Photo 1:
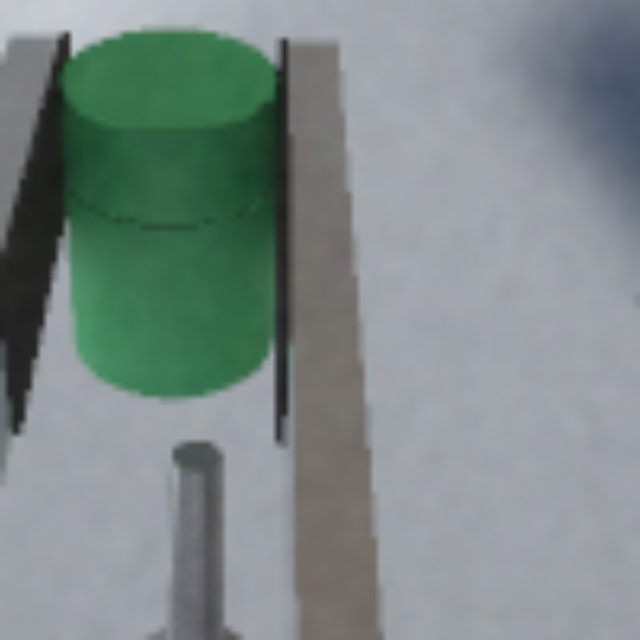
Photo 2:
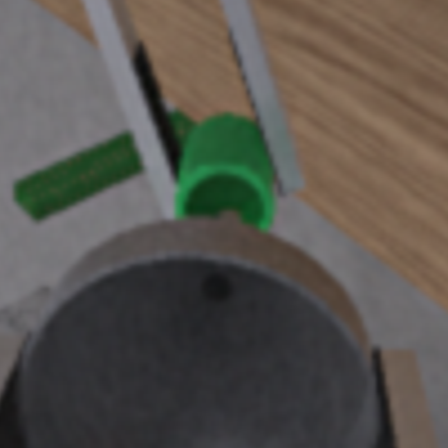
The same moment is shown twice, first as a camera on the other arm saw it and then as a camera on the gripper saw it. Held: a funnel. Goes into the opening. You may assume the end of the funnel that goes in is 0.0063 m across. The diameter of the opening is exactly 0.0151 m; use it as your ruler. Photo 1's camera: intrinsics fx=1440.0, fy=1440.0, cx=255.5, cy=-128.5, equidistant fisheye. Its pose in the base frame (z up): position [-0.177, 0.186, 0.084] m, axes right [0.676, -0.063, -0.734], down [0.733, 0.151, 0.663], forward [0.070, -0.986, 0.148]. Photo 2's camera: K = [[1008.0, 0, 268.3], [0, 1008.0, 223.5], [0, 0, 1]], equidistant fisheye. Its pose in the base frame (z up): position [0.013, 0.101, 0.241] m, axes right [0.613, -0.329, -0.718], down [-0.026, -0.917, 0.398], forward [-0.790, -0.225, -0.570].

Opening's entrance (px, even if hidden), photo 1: (174, 337)
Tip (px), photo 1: (197, 456)
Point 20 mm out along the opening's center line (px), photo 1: (178, 486)
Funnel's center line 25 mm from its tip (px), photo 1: (195, 628)
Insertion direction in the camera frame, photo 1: [0.01, -0.94, -0.34]
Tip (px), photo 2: (228, 223)
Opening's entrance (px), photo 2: (224, 209)
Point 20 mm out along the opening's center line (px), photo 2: (220, 259)
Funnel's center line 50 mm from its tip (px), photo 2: (203, 368)
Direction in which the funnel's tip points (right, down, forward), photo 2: [0.03, -0.38, 0.93]
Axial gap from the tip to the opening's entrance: 13 mm
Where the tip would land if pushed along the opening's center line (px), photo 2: (230, 193)
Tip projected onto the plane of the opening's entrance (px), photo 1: (195, 356)
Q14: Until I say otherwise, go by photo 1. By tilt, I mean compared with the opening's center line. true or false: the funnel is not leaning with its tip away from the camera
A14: false
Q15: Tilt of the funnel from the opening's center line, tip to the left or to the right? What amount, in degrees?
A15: Right, 1 degree
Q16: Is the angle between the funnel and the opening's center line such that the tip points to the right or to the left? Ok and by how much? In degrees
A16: Right, 1 degree
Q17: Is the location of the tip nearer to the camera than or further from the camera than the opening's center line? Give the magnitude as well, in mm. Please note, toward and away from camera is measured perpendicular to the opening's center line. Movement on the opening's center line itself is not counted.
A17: Nearer, 3 mm
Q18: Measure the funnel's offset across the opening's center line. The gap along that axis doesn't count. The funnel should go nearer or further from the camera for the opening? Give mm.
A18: Further, 3 mm.
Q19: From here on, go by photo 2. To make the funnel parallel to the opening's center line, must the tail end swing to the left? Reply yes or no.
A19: No
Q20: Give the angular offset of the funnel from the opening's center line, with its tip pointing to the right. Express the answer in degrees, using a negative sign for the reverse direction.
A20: 2
